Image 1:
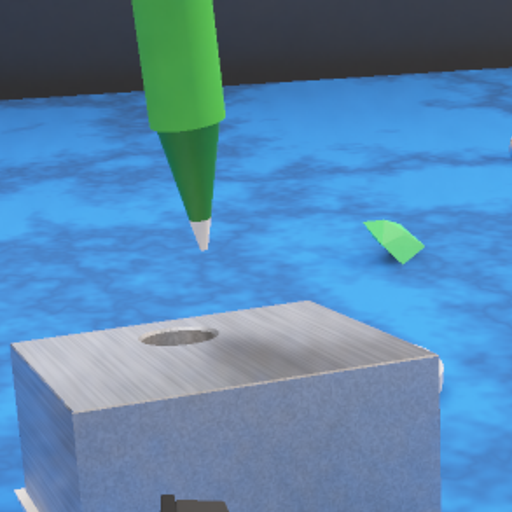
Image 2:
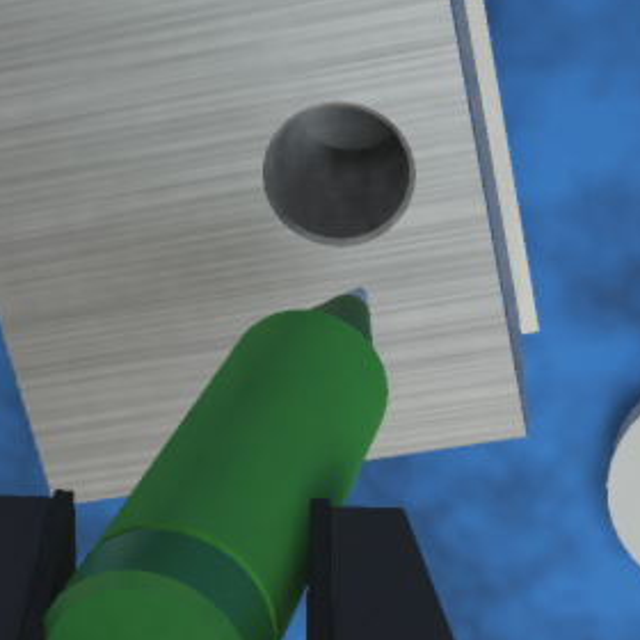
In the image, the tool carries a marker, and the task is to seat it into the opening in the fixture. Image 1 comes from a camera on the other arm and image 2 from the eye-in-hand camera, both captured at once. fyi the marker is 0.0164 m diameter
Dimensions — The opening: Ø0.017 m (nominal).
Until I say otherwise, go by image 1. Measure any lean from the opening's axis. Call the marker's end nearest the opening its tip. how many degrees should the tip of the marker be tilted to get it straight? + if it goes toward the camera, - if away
+9°

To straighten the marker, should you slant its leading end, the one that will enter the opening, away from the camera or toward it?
toward

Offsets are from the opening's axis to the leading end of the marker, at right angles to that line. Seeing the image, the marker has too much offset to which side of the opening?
The right

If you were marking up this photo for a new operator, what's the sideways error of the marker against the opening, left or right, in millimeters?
Right, 7 mm

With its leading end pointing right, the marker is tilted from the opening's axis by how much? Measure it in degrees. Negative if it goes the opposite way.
+4

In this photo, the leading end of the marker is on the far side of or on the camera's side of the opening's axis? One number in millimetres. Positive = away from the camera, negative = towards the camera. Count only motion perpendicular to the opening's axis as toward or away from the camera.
+4
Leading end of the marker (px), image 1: (204, 249)
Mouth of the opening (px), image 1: (178, 335)
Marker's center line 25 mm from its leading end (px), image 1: (189, 139)
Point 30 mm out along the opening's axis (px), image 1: (169, 202)
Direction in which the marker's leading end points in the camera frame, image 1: [0.16, 0.89, 0.42]
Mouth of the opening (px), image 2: (338, 175)
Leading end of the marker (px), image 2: (360, 294)
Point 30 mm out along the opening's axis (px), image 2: (324, 272)
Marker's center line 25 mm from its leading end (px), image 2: (314, 373)
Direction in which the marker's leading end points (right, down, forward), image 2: [0.24, -0.37, 0.90]
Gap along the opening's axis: 18 mm
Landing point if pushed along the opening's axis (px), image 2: (366, 233)
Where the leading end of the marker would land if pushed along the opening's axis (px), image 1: (209, 329)
